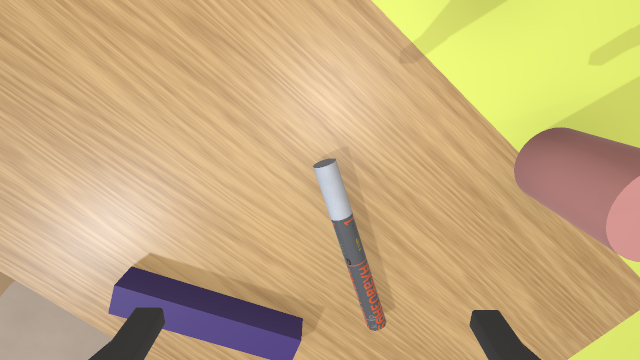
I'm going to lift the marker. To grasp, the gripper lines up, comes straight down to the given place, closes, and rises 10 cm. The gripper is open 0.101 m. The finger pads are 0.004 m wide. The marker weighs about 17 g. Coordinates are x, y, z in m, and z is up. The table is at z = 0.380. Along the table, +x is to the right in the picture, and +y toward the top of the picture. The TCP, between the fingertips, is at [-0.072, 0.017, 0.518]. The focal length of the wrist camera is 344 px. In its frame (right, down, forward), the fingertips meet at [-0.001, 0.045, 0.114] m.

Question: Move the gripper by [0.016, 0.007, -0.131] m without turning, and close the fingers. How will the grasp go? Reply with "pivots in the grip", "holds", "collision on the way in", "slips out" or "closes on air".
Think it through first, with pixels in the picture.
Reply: Open fingertips: [267, 172] and [415, 174]
Their height above the table: 0.007 m
Way in: clear.
The fingers overlap it by 0.010 m from their tips.
Width at the pads: 0.017 m
Once gripped, the pads press on it about 15° from head-on.
Weight: about 17 g
Center of mass: [352, 249], 0.062 m horizontally from the middle of where it's gripped
The pads can hold that.
Answer: holds
